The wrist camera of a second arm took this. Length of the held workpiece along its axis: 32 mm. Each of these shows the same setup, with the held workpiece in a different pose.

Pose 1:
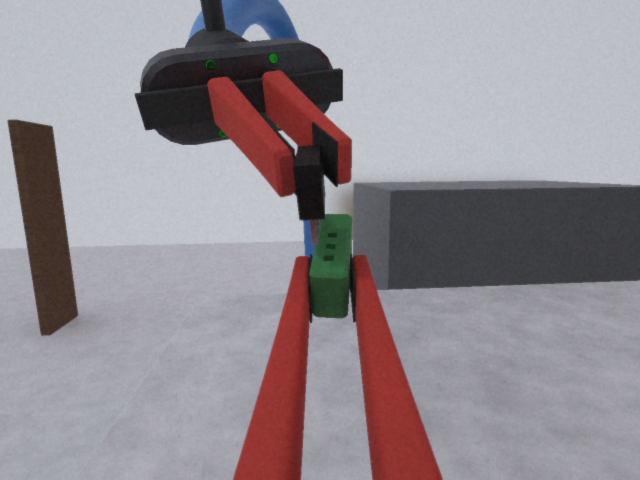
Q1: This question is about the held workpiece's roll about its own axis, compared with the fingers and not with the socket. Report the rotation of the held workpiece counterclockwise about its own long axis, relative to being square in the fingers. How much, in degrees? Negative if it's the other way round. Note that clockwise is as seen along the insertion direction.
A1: -23
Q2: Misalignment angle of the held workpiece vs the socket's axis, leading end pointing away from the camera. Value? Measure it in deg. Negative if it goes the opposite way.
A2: -6
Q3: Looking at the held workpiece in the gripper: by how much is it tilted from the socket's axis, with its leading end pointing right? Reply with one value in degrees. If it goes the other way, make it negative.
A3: 2
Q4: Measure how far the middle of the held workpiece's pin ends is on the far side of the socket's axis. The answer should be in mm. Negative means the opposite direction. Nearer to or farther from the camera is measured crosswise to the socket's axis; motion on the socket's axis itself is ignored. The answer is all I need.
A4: 1
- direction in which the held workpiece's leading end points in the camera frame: [0.08, 0.88, 0.47]

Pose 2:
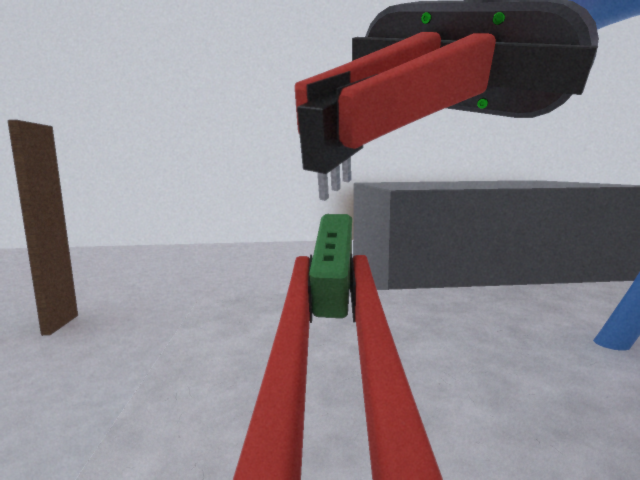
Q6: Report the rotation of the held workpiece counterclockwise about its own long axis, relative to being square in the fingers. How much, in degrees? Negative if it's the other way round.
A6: 5
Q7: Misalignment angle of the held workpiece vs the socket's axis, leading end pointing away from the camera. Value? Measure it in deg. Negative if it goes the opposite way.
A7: -1
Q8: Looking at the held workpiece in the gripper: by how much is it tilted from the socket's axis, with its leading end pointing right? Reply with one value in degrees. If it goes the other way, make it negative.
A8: 1
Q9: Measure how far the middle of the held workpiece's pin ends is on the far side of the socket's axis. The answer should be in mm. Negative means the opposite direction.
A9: -2
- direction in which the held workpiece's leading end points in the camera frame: [0.07, 0.83, 0.55]

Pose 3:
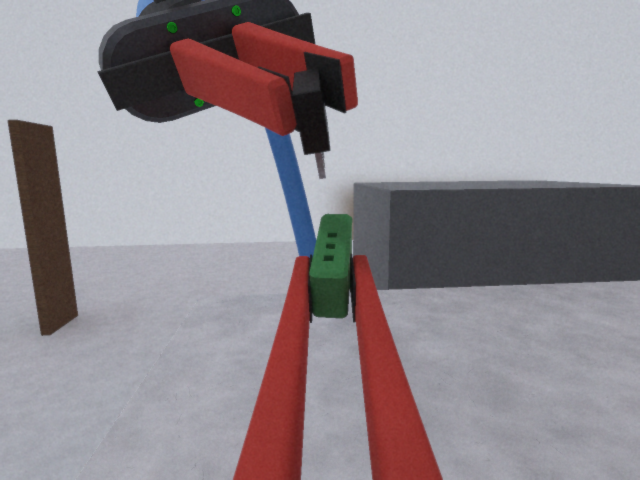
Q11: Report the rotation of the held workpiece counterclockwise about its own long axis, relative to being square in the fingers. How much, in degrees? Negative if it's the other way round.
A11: -30
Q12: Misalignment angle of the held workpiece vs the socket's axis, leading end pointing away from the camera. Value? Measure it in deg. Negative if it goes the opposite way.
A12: 4
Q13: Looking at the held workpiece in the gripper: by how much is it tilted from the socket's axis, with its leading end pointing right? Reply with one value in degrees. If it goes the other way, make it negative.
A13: 7
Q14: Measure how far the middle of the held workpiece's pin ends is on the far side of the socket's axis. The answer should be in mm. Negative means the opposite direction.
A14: 10
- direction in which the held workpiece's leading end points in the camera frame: [0.16, 0.77, 0.61]

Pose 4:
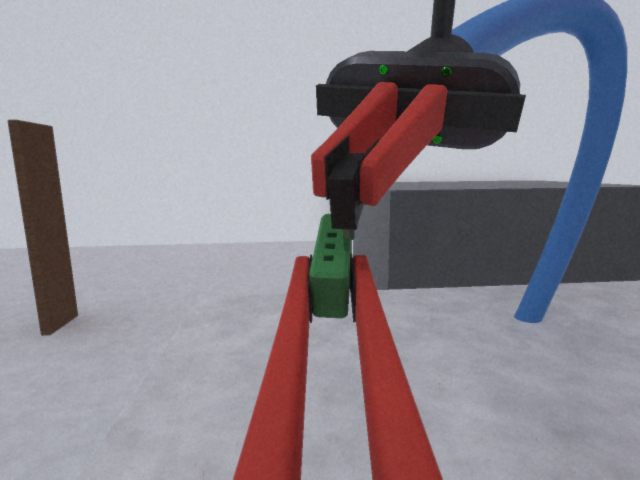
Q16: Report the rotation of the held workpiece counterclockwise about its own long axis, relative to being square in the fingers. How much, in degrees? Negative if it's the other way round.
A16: 10
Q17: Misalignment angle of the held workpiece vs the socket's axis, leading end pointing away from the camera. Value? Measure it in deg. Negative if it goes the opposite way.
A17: -2
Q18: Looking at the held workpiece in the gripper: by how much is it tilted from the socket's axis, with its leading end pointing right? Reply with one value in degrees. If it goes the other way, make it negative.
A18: 3
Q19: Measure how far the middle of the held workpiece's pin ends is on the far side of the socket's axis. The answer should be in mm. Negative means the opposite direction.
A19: 4
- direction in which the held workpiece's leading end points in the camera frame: [0.09, 0.84, 0.53]

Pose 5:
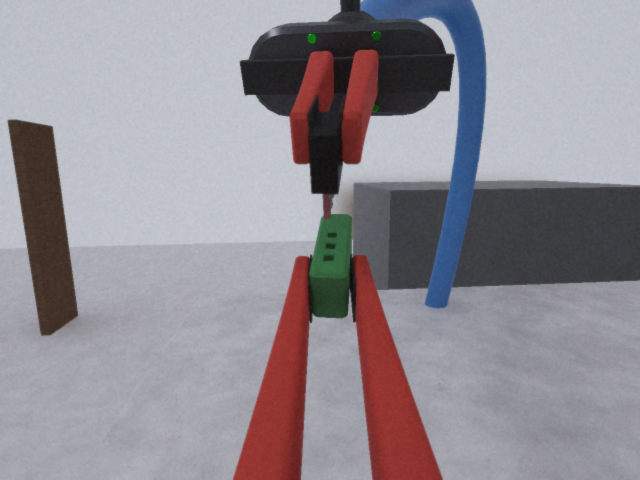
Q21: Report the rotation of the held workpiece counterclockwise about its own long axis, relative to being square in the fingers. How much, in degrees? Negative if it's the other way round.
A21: 0
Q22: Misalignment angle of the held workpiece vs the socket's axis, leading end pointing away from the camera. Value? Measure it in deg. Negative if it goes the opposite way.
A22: 0
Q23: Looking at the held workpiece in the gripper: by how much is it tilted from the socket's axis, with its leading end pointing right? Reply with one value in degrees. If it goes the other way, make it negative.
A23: 0
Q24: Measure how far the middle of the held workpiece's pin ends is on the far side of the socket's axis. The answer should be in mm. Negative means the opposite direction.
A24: 0
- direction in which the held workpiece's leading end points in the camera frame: [0.04, 0.83, 0.56]

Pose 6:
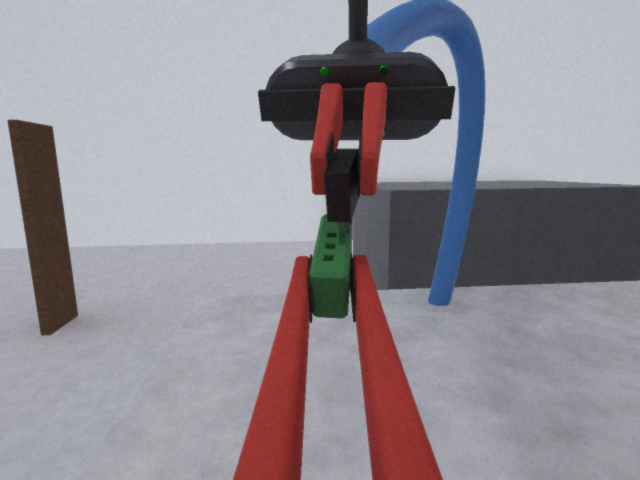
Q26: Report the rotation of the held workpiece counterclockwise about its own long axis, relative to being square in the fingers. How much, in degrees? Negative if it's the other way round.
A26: -6
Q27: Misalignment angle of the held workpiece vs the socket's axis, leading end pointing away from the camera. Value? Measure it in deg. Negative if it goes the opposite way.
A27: -2
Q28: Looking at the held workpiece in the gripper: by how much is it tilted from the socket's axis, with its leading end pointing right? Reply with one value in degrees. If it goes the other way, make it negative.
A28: 2
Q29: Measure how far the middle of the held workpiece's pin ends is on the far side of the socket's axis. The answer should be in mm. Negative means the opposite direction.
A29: 9
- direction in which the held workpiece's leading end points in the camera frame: [0.08, 0.85, 0.53]
